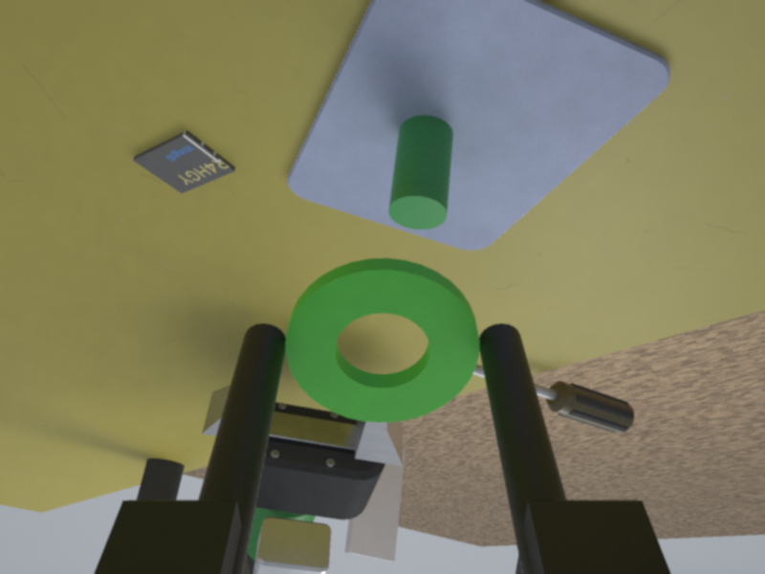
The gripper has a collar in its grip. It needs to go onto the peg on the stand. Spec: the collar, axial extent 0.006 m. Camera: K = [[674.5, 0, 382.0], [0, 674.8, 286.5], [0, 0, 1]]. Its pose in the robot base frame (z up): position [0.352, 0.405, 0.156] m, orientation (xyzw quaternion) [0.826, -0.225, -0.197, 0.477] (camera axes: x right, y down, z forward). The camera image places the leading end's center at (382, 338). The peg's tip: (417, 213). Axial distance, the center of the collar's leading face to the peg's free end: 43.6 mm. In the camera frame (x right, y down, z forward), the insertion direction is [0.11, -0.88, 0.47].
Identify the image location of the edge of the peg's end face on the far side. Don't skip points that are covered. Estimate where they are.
(415, 229)
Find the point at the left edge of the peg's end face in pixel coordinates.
(388, 210)
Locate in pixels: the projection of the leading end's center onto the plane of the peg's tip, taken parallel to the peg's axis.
(397, 212)
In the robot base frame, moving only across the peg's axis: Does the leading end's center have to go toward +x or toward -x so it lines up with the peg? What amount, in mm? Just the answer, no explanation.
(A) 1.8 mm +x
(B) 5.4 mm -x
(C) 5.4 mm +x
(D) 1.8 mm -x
C
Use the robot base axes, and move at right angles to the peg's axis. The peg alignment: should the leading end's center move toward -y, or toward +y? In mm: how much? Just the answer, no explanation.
-y, 3.2 mm
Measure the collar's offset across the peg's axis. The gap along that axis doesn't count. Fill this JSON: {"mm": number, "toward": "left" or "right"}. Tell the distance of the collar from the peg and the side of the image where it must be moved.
{"mm": 6.3, "toward": "right"}
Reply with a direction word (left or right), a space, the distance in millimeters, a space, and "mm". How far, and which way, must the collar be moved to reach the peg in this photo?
right 6.3 mm
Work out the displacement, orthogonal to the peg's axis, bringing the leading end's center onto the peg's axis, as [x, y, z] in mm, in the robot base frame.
[5.4, -3.2, 0.0]
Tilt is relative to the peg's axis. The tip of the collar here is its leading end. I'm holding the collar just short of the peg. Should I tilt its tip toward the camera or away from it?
Toward the camera.
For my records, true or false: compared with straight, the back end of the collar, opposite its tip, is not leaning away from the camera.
True
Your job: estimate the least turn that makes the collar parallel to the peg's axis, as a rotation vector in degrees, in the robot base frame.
[21, -21, 0]
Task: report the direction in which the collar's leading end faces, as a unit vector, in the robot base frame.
[-0.35, -0.34, -0.87]
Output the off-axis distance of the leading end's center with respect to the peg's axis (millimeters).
6.3 mm
